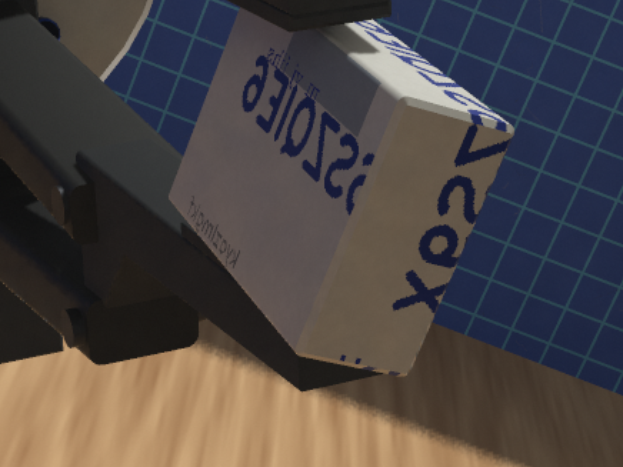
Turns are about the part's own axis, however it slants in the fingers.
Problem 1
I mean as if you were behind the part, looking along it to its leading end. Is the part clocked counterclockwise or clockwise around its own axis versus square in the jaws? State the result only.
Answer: Counterclockwise
